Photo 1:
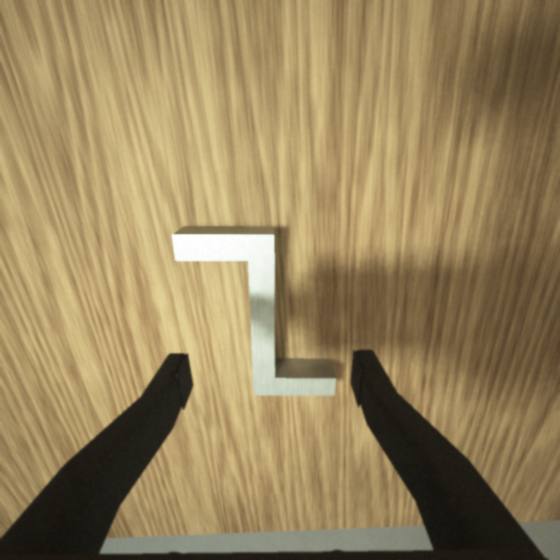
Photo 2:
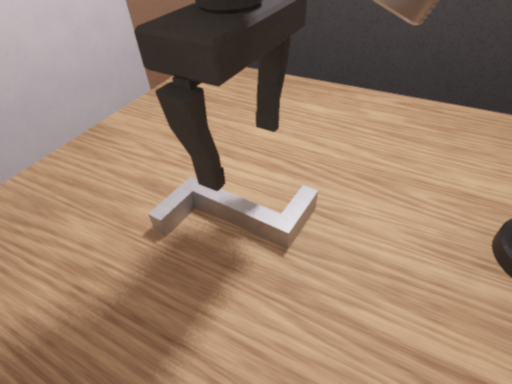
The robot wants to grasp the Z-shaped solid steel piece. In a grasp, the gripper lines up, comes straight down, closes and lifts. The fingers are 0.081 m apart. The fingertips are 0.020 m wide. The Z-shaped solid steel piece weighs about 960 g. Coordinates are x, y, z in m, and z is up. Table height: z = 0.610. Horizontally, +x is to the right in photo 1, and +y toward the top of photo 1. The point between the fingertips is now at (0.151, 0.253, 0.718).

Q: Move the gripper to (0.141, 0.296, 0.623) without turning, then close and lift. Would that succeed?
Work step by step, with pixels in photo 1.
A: Open fingertips: (206, 238) and (315, 236)
Their height above the table: 0.013 m
Way in: a finger hits the Z-shaped solid steel piece at (203, 257).
Answer: No
